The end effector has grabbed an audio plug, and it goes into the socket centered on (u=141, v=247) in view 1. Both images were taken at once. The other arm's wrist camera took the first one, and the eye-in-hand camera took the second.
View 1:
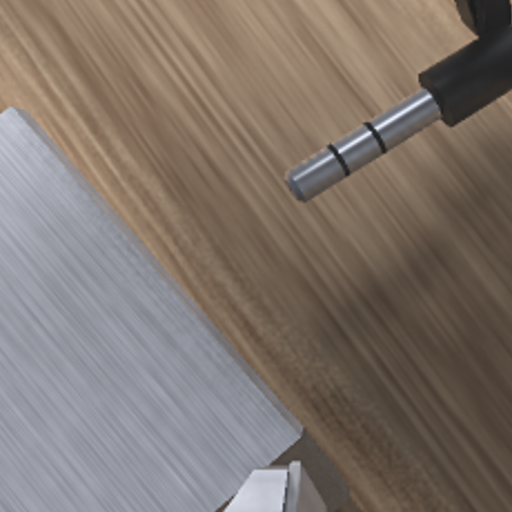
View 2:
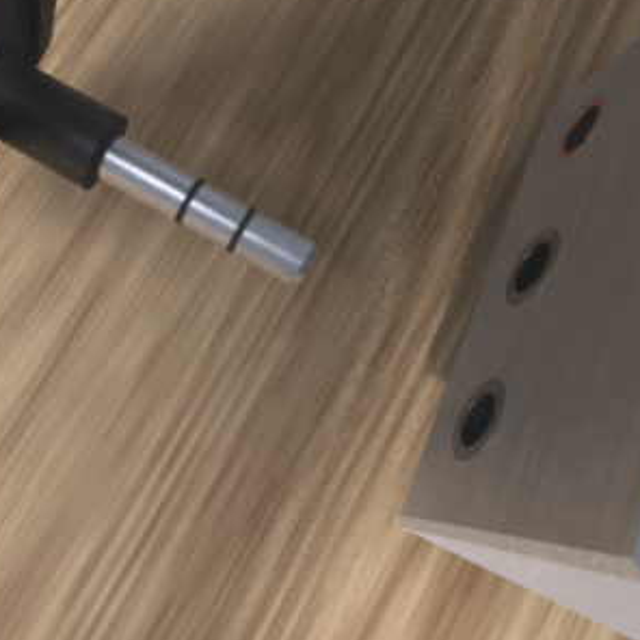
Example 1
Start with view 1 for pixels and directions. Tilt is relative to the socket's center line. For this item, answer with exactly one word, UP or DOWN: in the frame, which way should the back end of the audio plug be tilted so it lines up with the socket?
UP
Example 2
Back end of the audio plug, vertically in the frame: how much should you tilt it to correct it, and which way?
7°, up
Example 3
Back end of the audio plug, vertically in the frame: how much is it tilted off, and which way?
7°, down
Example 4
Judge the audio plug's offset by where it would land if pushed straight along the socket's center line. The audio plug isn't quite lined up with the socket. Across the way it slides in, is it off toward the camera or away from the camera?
toward
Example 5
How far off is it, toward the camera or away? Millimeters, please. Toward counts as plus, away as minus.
+3 mm
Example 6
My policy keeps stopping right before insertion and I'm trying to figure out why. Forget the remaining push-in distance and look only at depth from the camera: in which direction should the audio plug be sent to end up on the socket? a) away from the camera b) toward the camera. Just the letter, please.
a
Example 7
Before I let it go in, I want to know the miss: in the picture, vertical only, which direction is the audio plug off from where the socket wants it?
Down
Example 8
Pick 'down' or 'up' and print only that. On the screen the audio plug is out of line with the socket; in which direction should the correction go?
up
